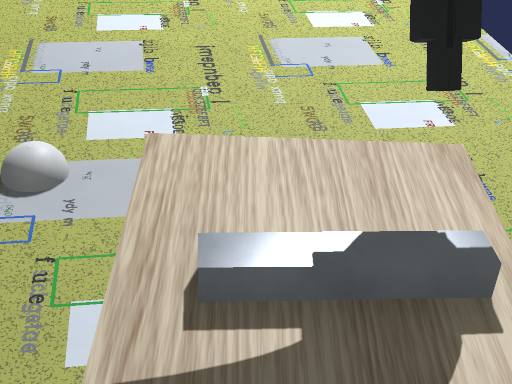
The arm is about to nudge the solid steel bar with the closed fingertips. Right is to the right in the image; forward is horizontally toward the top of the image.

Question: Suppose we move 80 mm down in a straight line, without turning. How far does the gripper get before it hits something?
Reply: All the way
